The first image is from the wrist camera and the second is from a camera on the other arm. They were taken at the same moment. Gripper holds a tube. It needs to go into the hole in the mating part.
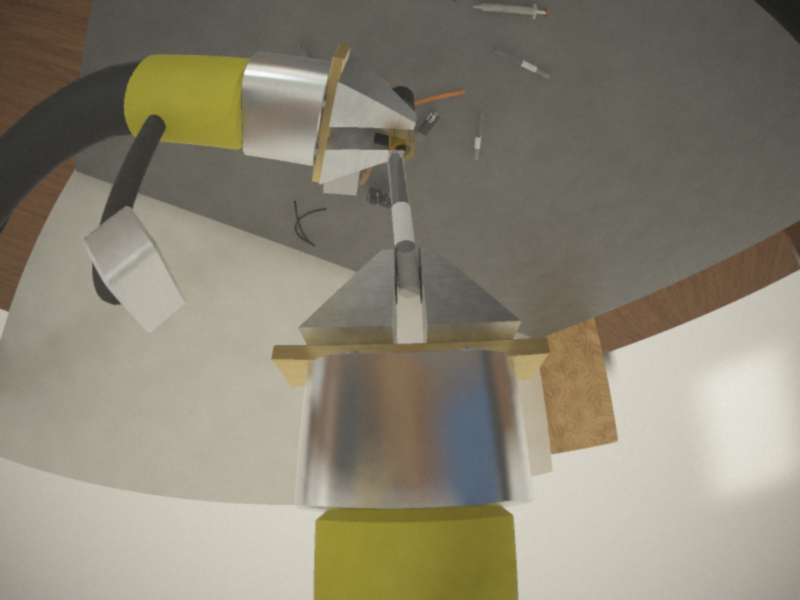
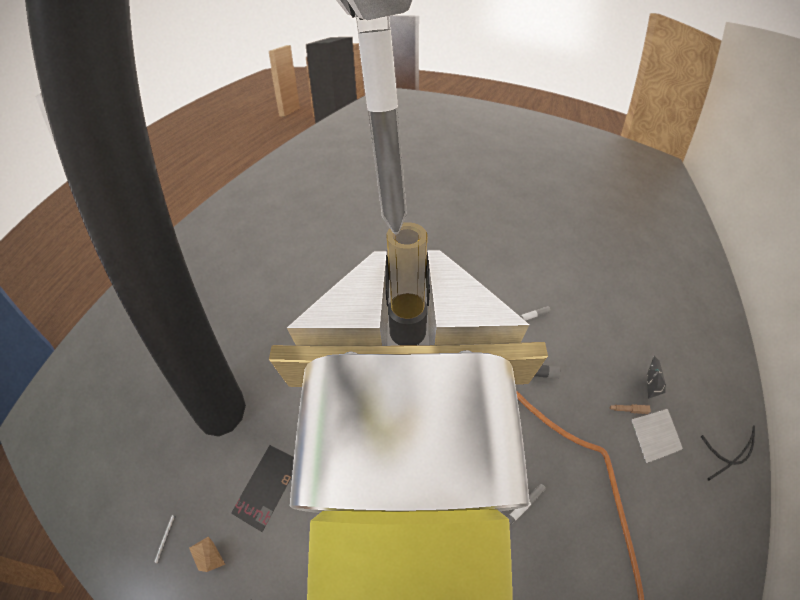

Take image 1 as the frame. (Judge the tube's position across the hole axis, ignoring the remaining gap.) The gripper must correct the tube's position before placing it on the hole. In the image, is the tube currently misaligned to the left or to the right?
To the left
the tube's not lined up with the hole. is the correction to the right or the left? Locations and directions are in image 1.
to the right
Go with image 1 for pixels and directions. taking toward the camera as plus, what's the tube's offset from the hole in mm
+5.1 mm
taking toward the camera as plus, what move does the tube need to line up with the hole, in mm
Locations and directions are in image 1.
-5.1 mm
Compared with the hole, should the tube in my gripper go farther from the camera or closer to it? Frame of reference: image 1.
It should go farther from the camera.
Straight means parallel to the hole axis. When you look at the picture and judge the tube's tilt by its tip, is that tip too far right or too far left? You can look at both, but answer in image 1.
The tip is too far left.
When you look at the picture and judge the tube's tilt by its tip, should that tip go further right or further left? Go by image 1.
The tip should go further right.
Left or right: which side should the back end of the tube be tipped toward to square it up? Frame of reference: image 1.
Left
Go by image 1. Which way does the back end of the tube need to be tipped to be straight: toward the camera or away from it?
The back end needs to be tipped away from the camera.
